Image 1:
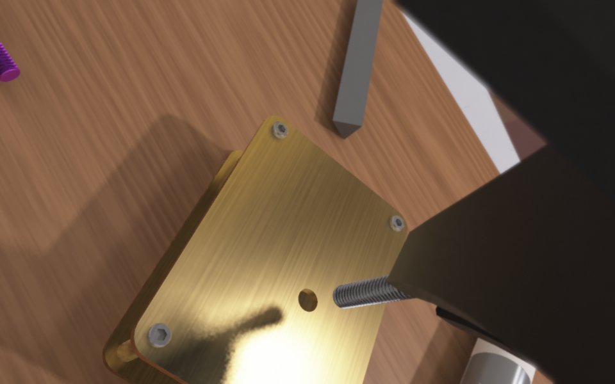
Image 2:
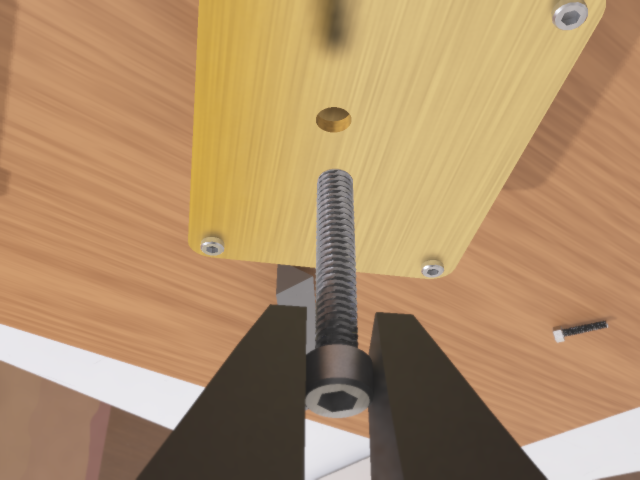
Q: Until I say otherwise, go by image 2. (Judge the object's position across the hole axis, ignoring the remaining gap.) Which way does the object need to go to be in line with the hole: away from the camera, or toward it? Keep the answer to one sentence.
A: It needs to go away from the camera.
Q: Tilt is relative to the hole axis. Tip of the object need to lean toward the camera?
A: Yes
